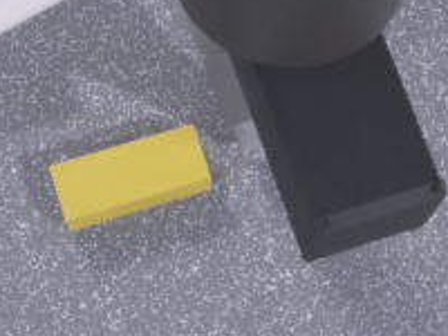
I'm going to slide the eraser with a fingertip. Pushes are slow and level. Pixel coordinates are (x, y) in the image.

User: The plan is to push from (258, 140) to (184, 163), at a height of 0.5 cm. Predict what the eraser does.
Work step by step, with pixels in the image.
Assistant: In the image, it goes mostly left.
The center of mass is at (130, 177).
The push's line passes through the center of mass.
Pushing left, through the center of mass, slides it with almost no turn.
Answer: It slides along with almost no turn.
